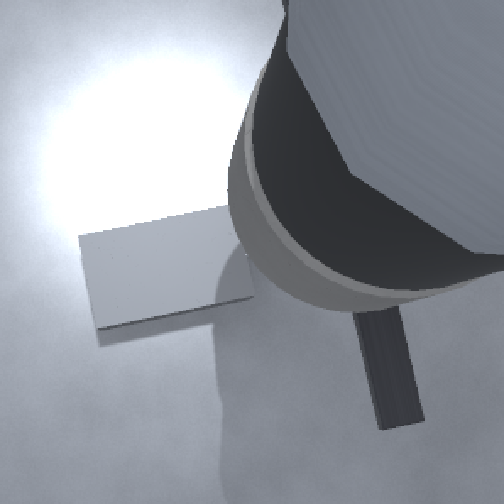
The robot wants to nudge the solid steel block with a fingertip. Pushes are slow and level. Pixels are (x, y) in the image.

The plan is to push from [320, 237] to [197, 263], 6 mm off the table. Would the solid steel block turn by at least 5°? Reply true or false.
false
